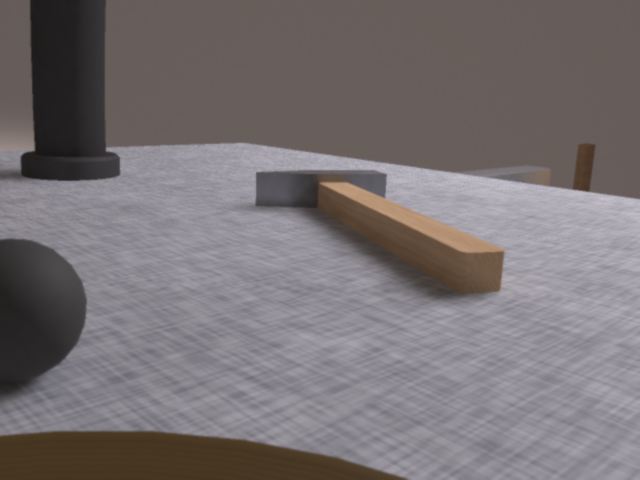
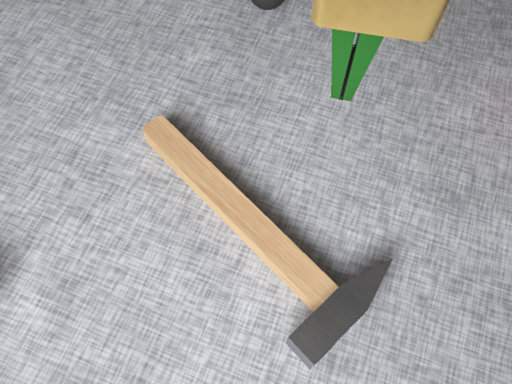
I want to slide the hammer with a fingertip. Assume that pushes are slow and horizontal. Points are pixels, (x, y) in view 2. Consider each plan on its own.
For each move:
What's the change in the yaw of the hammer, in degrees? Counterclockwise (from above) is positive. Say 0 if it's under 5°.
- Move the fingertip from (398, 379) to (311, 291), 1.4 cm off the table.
0
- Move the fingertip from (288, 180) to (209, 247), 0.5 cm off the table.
27
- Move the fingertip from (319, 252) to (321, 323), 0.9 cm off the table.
27
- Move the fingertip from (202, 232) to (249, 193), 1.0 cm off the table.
-19
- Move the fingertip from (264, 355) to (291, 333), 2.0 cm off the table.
0
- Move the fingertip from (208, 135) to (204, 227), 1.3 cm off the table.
21
